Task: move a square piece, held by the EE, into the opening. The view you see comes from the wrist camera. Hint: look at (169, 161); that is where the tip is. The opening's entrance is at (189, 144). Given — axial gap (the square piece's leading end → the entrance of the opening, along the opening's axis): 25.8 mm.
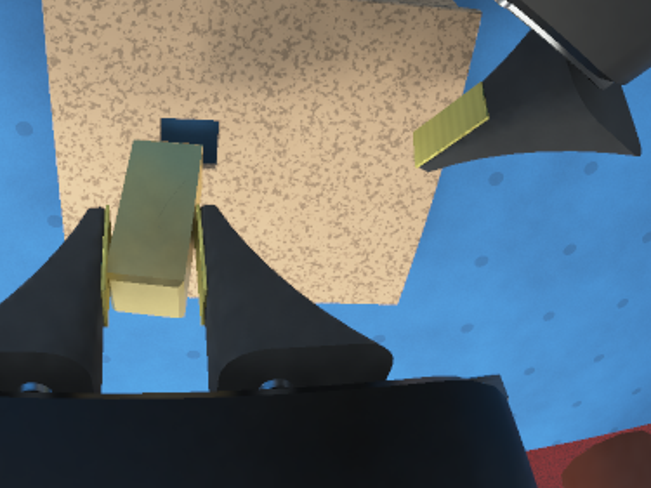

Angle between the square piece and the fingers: 16 degrees
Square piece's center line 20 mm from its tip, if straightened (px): (163, 218)
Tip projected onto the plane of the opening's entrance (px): (175, 103)
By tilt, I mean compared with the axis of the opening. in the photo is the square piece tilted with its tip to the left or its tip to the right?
right
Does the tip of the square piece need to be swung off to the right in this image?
No.
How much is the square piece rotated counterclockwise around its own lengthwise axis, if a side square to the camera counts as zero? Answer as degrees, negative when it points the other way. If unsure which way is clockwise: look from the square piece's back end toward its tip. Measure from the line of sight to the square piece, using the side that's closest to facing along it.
8
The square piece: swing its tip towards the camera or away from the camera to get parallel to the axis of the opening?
Away
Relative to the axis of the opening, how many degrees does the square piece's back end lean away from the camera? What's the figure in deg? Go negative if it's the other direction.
16
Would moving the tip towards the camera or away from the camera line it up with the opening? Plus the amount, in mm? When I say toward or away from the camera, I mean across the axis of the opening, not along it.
12.0 mm away
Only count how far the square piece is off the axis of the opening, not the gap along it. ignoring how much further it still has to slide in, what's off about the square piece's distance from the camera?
it's too close
